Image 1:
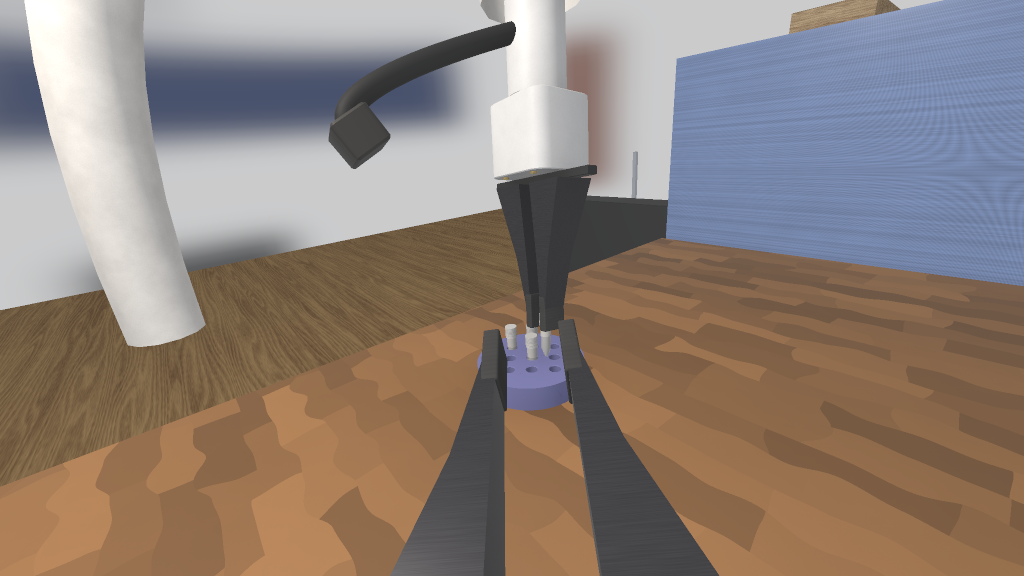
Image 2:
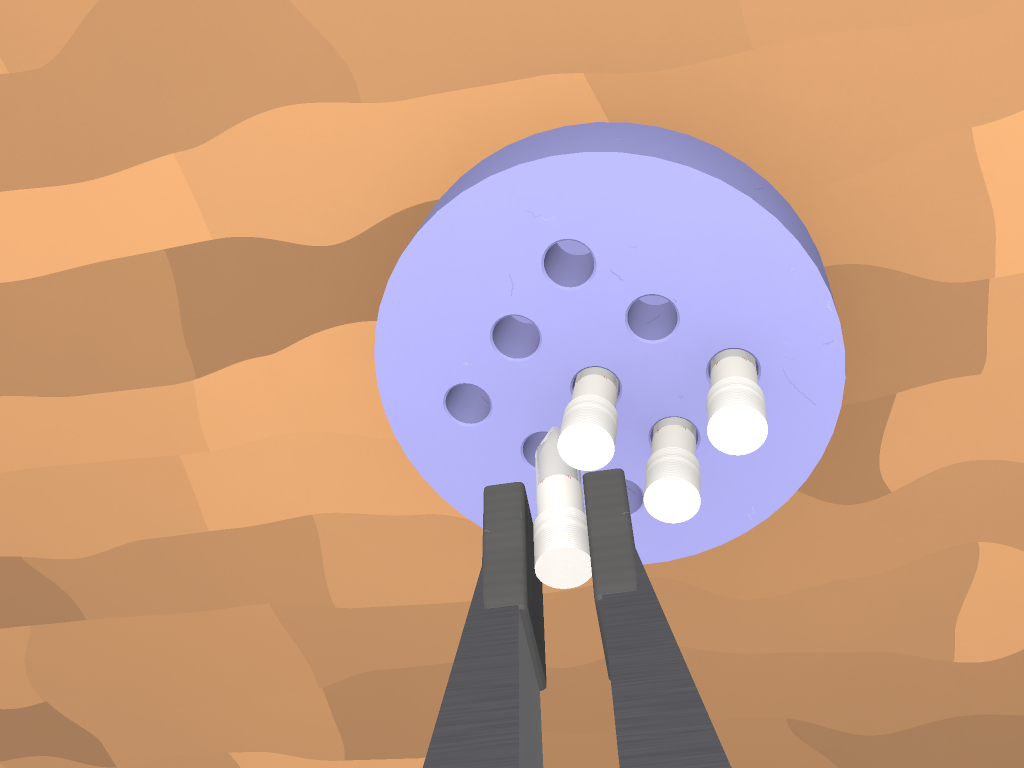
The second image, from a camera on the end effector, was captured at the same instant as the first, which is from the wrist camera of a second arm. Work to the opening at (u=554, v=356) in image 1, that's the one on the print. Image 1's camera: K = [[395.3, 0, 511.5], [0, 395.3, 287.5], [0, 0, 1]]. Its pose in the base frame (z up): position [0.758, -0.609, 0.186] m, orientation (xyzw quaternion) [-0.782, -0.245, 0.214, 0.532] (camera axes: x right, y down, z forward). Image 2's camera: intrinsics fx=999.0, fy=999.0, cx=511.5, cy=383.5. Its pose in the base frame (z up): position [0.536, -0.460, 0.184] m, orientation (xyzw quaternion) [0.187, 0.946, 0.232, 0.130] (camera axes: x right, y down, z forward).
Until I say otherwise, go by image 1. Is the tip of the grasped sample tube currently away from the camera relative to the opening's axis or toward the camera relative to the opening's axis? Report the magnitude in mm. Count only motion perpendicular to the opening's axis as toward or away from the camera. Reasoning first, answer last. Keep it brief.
Image 1: tip at (546, 356), opening at (554, 356)
Image 2: tip at (555, 430), opening at (544, 452)
Let g be the gap along the axis, d the offset away from image 1's camera, and s the offset to the right in image 1
s ≈ -6.6 mm
In image 1 it looks 0.6 mm out along the axis: 0.86 g + 0.5 d + 0.01 s = 0.6
In image 2 it looks 0.9 mm across the axis (right is positive): 0.93 d - 0.36 s = 0.9
Solving: g = 1.7 mm, d = -1.6 mm
So: toward, 1.6 mm
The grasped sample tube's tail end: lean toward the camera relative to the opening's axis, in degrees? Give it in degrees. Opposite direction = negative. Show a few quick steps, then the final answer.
Tip at (546, 356)
10 mm back along its center line: (546, 344)
If it were straight, that would be at (545, 345)
The difference has a component of 1.2 px away from the camera
At about 0.59 px/mm, that's 1.2 / 0.59 = 2.0 mm
Its tail end leans asin(2.0 / 10) = 12° that way, so its tip points toward the camera
So: -12
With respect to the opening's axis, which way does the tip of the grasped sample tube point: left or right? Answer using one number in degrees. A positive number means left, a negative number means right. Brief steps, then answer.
Tip at (546, 356)
10 mm back along its center line: (546, 344)
If it were straight, that would be at (545, 345)
The difference has a component of 0.2 px right
At about 1.23 px/mm, that's 0.2 / 1.23 = 0.2 mm
Its tail end leans asin(0.2 / 10) = 1° that way, so its tip points left
So: 1
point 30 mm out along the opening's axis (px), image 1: (553, 323)
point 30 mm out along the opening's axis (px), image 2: (522, 547)
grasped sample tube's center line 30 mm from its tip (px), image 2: (562, 541)
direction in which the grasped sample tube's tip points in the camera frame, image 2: [-0.01, -0.59, 0.81]
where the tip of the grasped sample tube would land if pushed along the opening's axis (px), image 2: (556, 426)
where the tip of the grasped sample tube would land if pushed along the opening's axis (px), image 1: (546, 358)
